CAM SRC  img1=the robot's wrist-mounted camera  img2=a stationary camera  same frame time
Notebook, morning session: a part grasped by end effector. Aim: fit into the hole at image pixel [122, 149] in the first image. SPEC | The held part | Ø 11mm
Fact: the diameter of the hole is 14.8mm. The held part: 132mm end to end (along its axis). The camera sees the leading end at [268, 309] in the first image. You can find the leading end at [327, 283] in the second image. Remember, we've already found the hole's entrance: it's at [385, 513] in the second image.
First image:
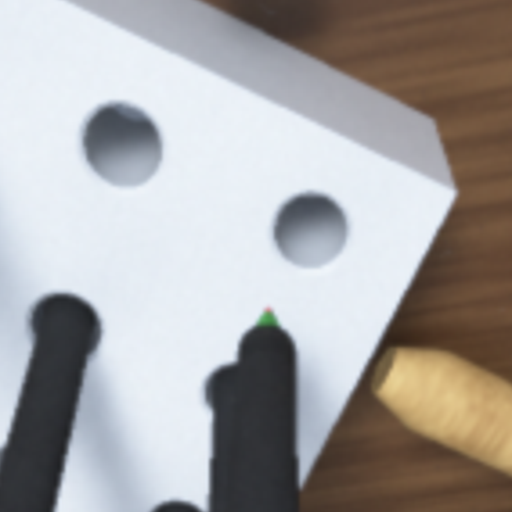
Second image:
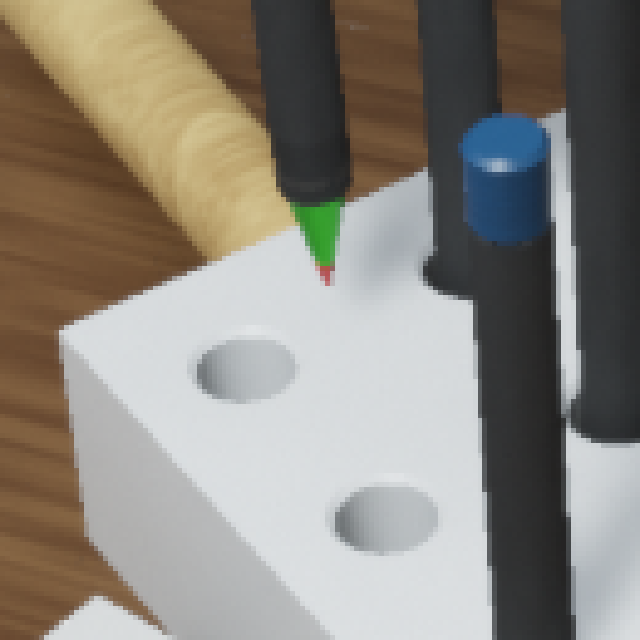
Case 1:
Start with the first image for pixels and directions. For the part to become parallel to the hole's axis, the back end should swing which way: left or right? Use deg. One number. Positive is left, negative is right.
-2
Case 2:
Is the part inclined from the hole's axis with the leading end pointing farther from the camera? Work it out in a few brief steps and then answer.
Leading end at [268, 309]
50 mm back along its center line: [264, 428]
If it were straight, that would be at [271, 446]
The difference has a component of 16.9 px closer to the camera
At about 5.29 px/mm, that's 16.9 / 5.29 = 3.2 mm
Its back end leans asin(3.2 / 50) = 4° that way, so its leading end points farther from the camera
Final answer: Yes
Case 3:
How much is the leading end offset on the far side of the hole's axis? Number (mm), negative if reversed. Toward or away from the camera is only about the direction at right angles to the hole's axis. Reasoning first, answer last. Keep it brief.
The first image: leading end at [268, 309], hole at [122, 149]
The second image: leading end at [327, 283], hole at [385, 513]
Let g be the gap along the axis, d the offset away from the first image's camera, and s the offset to the right in the first image
s ≈ 30.3 mm
In the first image it looks 18.4 mm out along the axis: 0.34 g + 0.92 d - 0.18 s = 18.4
In the second image it looks 33.7 mm out along the axis: 0.73 g + 0.47 d + 0.49 s = 33.7
Solving: g = 12.0 mm, d = 21.5 mm
Final answer: +21.5
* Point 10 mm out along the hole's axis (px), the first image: [118, 169]
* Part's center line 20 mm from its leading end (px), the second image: [314, 182]
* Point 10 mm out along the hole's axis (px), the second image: [381, 460]
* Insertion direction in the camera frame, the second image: [0.07, 0.74, 0.67]
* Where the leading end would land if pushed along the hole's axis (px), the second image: [333, 346]
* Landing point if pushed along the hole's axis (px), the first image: [267, 282]
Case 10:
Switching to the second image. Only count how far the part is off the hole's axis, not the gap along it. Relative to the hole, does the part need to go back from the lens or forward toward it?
Forward toward the lens, 36.7 mm.
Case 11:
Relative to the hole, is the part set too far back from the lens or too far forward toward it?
Too far back from the lens, 36.7 mm.
